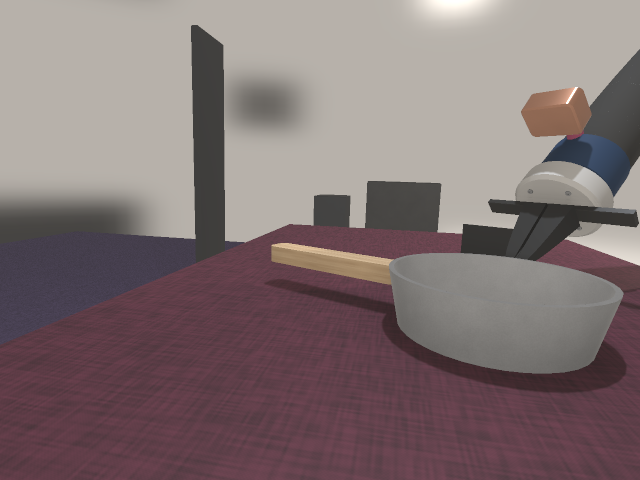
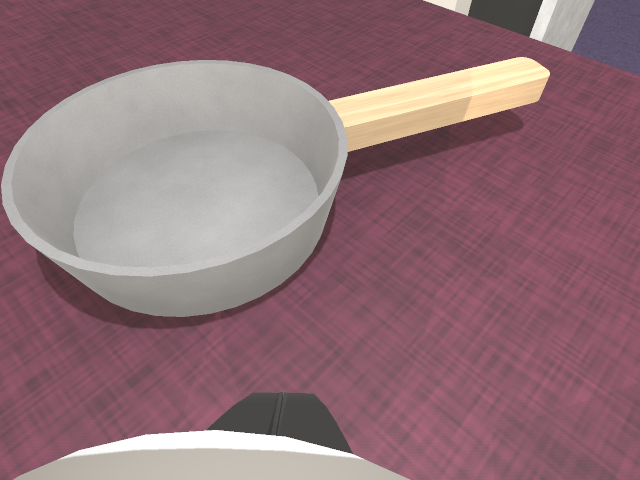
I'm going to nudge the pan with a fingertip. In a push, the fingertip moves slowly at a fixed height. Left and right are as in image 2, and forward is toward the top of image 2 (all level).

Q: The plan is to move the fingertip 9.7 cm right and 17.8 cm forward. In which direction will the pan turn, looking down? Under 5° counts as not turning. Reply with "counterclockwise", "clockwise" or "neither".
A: counterclockwise
